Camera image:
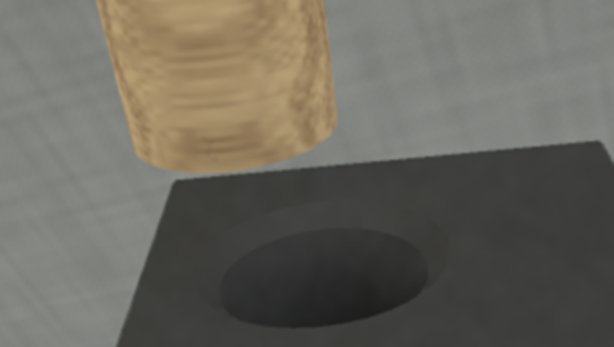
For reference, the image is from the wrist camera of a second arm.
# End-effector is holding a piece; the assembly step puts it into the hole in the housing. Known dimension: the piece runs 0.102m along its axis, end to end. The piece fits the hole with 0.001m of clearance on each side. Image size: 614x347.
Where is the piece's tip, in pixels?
[236, 128]
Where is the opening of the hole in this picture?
[321, 257]
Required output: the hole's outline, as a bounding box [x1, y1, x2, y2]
[215, 209, 427, 314]
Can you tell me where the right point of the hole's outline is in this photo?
[425, 241]
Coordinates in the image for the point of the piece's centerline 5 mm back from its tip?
[225, 69]
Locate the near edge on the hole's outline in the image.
[333, 312]
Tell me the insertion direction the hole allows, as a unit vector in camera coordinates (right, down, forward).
[0.09, 0.80, 0.60]
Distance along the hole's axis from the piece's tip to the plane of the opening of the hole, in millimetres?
11.9 mm
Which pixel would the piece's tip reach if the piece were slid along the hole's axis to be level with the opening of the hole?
[259, 254]
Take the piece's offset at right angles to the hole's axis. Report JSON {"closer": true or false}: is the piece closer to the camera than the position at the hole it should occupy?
{"closer": false}
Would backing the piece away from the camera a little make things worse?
Yes
